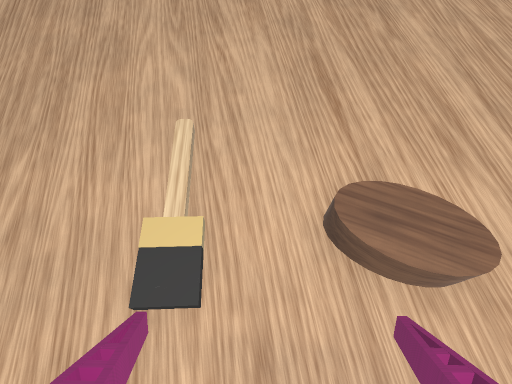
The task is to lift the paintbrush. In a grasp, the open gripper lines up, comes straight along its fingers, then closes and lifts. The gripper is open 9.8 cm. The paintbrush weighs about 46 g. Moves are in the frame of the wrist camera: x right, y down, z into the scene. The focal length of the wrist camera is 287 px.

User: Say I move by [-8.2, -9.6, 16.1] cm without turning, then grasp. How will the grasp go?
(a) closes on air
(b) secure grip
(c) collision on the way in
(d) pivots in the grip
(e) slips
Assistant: a
